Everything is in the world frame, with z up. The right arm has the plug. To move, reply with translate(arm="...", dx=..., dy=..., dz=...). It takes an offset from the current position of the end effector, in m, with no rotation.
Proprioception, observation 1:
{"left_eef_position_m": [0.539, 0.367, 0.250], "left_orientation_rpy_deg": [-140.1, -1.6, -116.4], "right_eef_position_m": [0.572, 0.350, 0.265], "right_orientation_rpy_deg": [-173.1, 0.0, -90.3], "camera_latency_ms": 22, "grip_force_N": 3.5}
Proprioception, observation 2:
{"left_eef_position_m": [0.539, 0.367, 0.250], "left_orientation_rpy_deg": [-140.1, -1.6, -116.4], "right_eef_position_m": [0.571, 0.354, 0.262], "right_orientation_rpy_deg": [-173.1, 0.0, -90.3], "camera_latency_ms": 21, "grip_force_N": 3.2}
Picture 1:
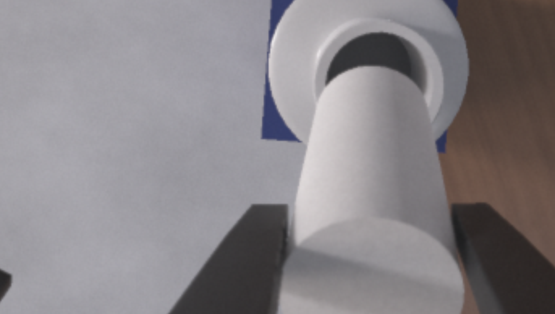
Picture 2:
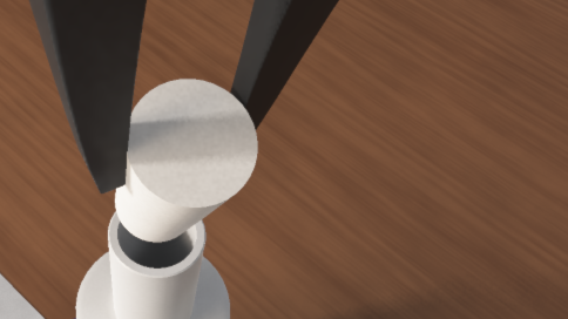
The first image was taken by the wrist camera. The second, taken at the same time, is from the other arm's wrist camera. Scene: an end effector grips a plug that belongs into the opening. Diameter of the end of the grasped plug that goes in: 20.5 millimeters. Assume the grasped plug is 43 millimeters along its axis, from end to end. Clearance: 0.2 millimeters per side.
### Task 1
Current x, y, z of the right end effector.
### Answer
[0.571, 0.354, 0.262]
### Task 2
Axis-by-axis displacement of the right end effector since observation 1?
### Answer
[-0.001, 0.004, -0.003]
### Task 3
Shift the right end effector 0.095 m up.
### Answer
translate(arm="right", dx=0.000, dy=0.000, dz=0.095)
